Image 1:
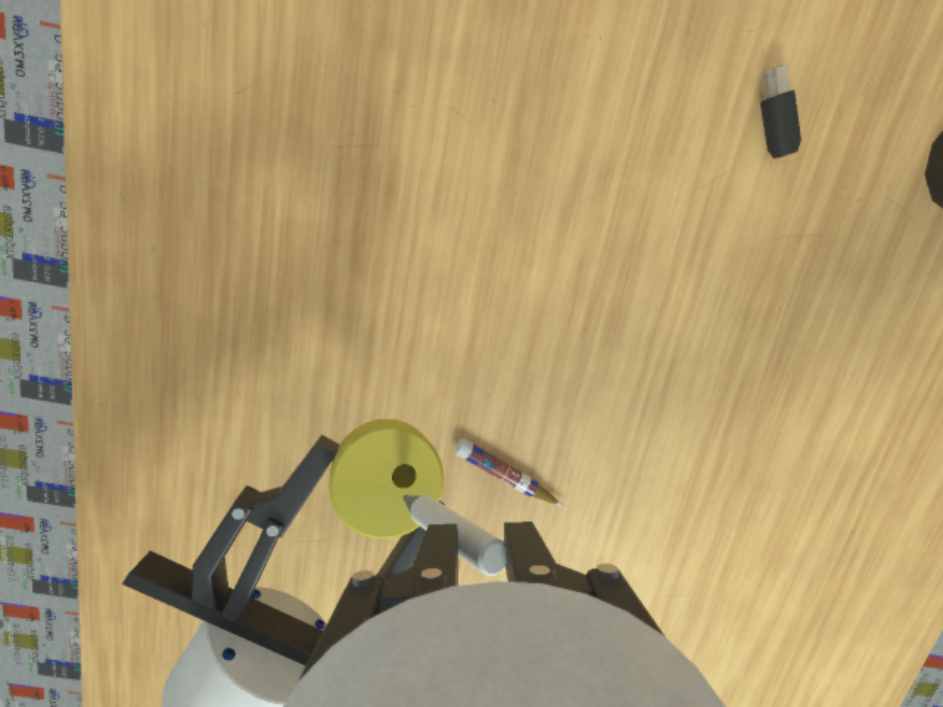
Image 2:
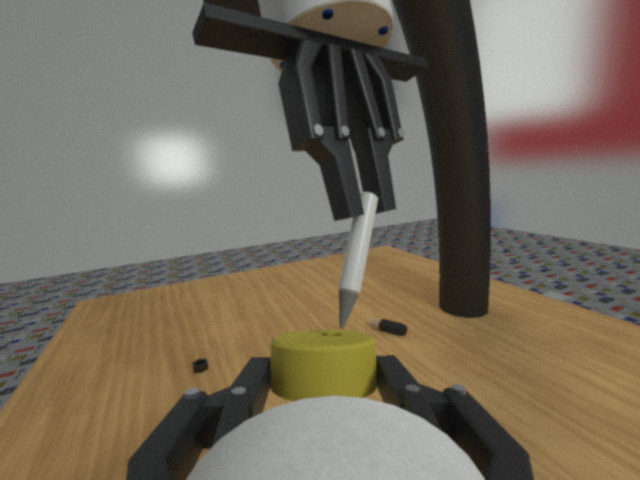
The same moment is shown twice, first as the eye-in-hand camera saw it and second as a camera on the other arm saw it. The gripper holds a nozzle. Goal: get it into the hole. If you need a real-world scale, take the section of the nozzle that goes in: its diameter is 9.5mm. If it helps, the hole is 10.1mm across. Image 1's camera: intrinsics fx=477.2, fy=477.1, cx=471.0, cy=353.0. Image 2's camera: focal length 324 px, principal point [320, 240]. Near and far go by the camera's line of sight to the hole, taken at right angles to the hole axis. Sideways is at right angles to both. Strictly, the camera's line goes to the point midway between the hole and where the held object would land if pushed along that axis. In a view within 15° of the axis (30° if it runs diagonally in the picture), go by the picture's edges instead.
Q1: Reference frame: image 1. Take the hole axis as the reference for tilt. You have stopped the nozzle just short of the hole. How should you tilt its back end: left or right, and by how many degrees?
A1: Left, 15°
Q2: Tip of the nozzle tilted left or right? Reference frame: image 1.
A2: Left
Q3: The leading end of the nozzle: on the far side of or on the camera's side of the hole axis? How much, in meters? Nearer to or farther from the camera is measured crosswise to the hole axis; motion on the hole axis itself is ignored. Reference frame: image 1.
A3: far side, 0.0072 m
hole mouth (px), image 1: [404, 476]
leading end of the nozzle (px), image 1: [405, 497]
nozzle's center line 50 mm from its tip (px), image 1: [466, 539]
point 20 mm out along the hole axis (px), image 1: [410, 490]
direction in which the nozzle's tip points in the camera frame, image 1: [-0.50, 0.00, 0.86]
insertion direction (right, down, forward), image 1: [-0.24, -0.01, 0.97]
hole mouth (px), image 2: [331, 334]
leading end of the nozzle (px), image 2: [341, 328]
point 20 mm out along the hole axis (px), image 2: [331, 291]
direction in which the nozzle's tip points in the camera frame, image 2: [-0.22, 0.94, -0.28]
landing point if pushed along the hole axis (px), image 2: [341, 336]
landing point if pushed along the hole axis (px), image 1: [404, 494]
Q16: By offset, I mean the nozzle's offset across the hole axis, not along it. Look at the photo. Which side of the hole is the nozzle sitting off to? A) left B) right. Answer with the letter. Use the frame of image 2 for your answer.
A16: B
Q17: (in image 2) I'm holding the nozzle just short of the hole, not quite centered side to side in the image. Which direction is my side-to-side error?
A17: Rightward.
